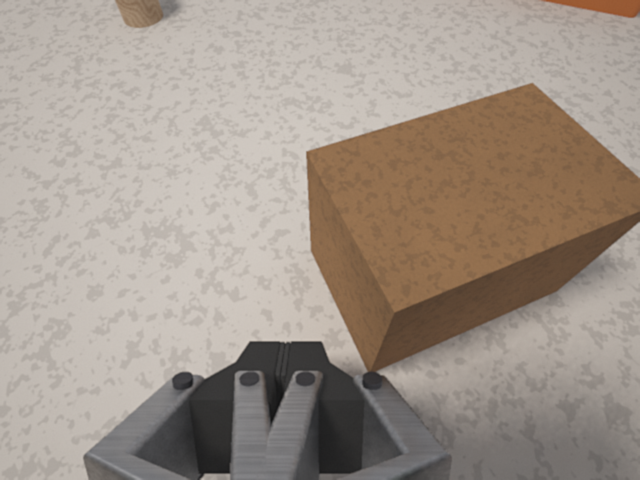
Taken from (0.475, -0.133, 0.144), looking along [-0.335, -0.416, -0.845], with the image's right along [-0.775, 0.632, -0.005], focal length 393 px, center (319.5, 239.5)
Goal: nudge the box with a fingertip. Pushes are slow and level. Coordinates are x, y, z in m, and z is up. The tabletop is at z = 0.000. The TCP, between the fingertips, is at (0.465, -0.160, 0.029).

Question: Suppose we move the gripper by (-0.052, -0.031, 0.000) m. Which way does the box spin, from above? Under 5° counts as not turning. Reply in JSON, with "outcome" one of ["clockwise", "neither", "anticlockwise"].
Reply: {"outcome": "clockwise"}

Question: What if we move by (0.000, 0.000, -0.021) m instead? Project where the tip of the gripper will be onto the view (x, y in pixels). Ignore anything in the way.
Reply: (291, 389)

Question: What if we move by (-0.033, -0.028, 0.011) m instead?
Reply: (314, 227)

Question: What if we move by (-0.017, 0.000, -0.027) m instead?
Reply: (331, 360)
